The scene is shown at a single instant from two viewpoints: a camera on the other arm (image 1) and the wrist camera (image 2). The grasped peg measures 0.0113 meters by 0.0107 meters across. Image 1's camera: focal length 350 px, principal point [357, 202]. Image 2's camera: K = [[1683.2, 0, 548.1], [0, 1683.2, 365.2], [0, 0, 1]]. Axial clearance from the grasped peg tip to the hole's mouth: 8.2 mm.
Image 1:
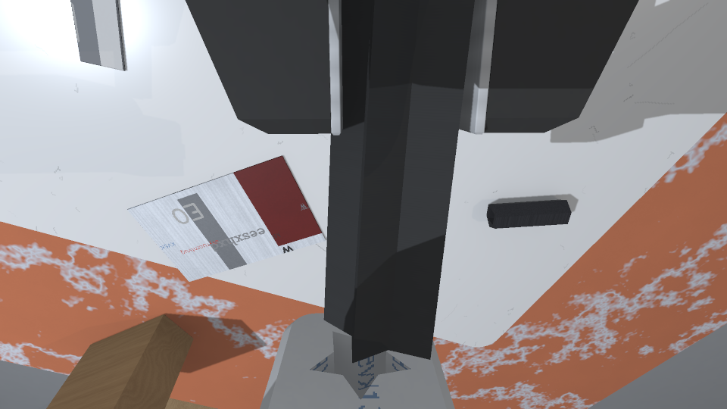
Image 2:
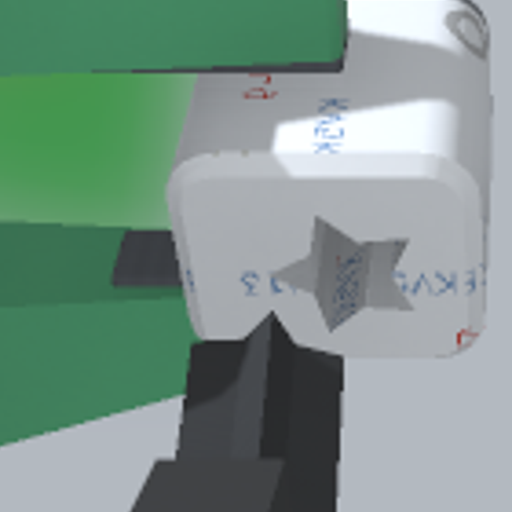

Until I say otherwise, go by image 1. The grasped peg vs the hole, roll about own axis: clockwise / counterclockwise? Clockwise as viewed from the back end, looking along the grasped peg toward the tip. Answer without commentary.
Clockwise

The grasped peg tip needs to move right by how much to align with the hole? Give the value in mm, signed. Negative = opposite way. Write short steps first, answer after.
Tip at [381, 328], hole at [360, 357]
Gap along the axis ≈ 8.2 mm
Pushed straight in, it lands at [379, 394]
Its miss has a component of 20.0 px right
Scale that way ≈ 8.73 px/mm
Offset = 20.0 / 8.73 = 2.3 mm
Final answer: -2.3

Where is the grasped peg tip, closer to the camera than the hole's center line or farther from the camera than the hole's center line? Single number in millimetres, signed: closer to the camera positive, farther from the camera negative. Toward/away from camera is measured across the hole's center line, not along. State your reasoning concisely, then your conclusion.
Image 1: tip at [381, 328], hole at [360, 357]
Image 2: tip at [267, 365], hole at [347, 275]
Let g be the gap along the axis, d the offset away from image 1's camera, and s the offset to the right in image 1
s ≈ 2.3 mm
In image 1 it looks 2.6 mm out along the axis: 0.76 g + 0.65 d - 0.02 s = 2.6
In image 2 it looks -5.0 mm across the axis (right is positive): 0.99 d + 0.14 s = -5.0
Solving: g = 8.1 mm, d = -5.4 mm
Final answer: +5.4

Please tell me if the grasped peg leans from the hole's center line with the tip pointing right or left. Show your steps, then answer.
Tip at [381, 328]
20 mm back along its center line: [397, 125]
If it were straight, that would be at [384, 125]
The difference has a component of 13.8 px right
At about 11.75 px/mm, that's 13.8 / 11.75 = 1.2 mm
Its back end leans asin(1.2 / 20) = 3° that way, so its tip points left
Final answer: Left

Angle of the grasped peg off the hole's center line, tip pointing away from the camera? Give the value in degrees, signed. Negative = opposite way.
-3

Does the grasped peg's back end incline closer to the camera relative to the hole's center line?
No
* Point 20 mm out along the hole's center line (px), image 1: [359, 200]
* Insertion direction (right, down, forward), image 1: [0.00, 0.96, 0.29]
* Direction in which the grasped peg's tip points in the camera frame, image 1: [-0.06, 0.97, 0.24]
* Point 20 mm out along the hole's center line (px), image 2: [322, 460]
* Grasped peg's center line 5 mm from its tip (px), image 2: [262, 415]
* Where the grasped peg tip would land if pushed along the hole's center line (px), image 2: [279, 295]

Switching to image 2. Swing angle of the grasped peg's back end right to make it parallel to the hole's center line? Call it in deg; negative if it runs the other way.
-3
